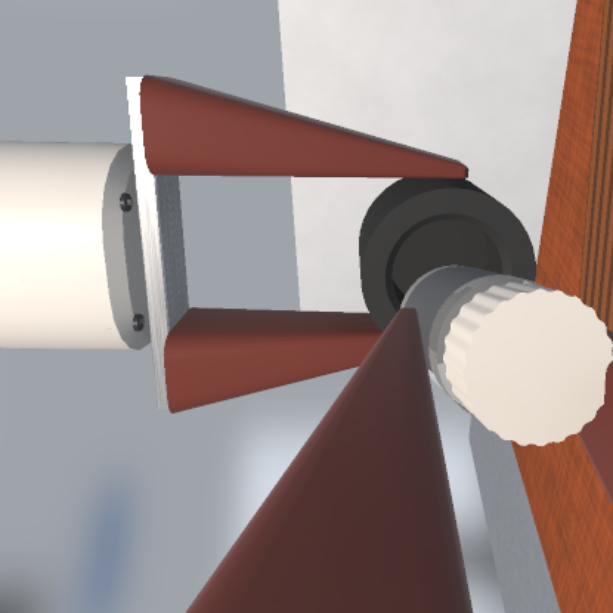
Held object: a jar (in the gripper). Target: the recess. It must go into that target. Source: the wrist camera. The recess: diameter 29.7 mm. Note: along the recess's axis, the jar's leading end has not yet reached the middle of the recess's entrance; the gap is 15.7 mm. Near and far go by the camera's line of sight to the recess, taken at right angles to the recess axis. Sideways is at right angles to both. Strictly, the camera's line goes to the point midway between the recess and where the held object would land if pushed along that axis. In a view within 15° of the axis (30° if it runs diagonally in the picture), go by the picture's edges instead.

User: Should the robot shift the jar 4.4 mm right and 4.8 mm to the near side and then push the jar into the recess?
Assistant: No. Swing the jar's tail end 11° left and 7° to the far side, pivoting on its leading end. Then make that move, and push it straight in.
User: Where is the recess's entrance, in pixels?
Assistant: [448, 276]
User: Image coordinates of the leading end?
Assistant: [450, 319]
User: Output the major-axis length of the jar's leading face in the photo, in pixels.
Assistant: 93
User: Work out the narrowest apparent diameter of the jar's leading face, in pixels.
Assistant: 89
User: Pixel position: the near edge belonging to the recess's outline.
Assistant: [424, 227]
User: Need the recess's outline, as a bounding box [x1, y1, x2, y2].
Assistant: [393, 221, 504, 328]
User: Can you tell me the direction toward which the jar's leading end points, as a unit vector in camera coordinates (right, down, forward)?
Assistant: [-0.16, -0.09, 0.98]
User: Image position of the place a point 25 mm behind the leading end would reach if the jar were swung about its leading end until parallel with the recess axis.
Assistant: [470, 362]
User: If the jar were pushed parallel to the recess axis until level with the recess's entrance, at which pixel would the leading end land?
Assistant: [441, 299]
